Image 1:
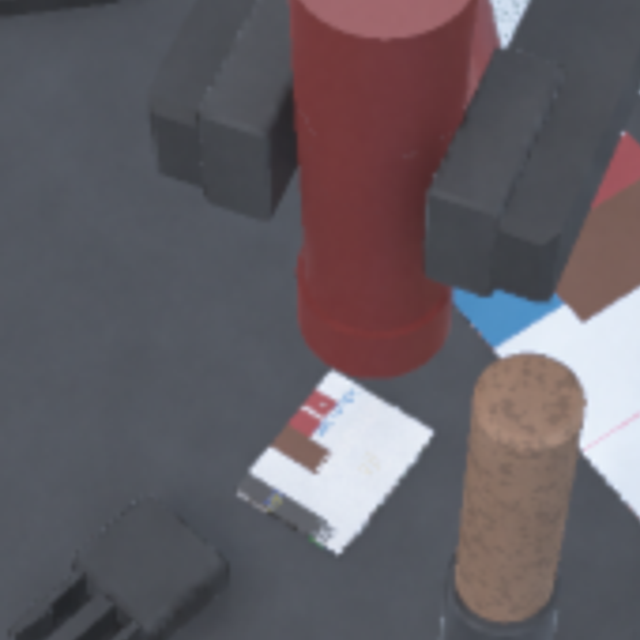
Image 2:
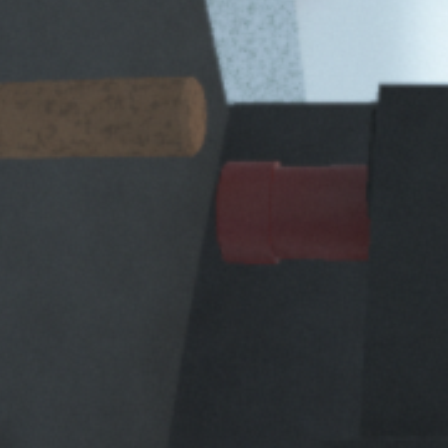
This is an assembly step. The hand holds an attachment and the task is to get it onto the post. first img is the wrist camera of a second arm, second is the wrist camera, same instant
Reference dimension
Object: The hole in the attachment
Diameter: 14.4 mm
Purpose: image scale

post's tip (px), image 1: [530, 396]
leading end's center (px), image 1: [374, 313]
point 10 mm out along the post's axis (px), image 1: [537, 351]
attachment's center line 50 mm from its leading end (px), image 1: [381, 43]
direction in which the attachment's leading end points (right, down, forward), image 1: [-0.03, 0.44, 0.90]
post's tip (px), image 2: [197, 116]
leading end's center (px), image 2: [227, 212]
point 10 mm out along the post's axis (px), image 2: [256, 115]
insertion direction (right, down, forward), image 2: [-1.00, 0.00, 0.00]
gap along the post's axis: 2.3 mm
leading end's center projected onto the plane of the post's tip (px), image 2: [215, 212]
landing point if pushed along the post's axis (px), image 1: [374, 324]

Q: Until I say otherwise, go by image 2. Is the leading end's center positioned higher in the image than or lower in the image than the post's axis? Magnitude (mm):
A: lower, 16.6 mm

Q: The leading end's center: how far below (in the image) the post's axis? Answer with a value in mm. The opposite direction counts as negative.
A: 16.6

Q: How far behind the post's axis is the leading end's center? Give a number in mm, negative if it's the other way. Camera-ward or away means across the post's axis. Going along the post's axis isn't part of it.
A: 12.2

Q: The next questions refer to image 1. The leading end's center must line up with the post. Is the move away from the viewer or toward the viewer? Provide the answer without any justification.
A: toward

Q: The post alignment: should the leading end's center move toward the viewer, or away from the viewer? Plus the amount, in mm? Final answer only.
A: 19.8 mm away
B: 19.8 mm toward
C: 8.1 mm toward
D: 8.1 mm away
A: C
